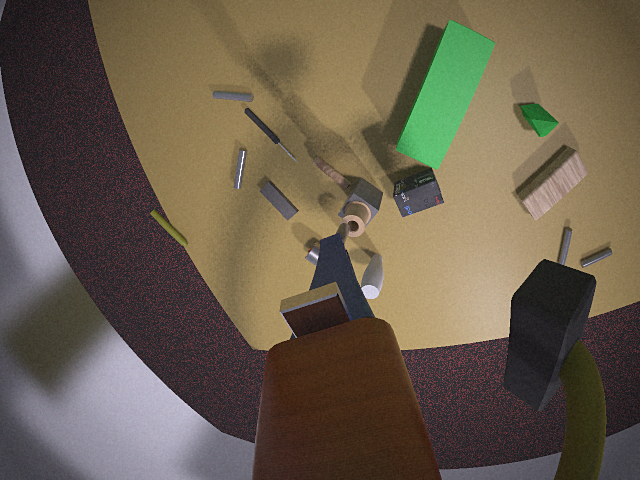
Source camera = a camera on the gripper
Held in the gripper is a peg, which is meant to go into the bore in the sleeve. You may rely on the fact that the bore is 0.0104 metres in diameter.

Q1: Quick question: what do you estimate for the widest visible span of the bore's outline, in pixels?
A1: 12 px
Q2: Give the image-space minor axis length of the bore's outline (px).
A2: 10 px
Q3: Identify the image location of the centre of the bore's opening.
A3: (352, 226)
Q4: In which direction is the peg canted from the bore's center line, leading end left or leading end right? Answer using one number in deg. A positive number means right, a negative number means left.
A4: -0.3
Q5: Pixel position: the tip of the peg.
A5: (344, 228)
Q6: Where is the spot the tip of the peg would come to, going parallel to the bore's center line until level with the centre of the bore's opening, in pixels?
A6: (346, 224)
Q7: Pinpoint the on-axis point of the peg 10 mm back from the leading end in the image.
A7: (342, 234)
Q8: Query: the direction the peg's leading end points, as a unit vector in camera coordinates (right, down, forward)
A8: [0.28, -0.50, 0.82]
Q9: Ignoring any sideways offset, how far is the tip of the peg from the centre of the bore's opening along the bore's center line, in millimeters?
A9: 7.1 mm
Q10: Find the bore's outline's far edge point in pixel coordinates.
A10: (350, 231)
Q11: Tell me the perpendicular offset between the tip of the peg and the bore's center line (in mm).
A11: 5.5 mm
